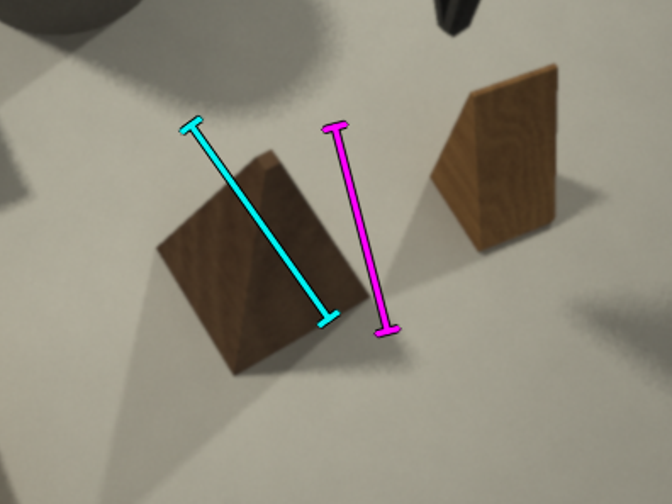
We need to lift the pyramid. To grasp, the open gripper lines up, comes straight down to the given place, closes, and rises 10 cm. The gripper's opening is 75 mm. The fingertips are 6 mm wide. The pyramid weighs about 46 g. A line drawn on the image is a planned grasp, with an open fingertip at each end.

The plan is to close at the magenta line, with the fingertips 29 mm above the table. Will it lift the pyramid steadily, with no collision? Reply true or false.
false
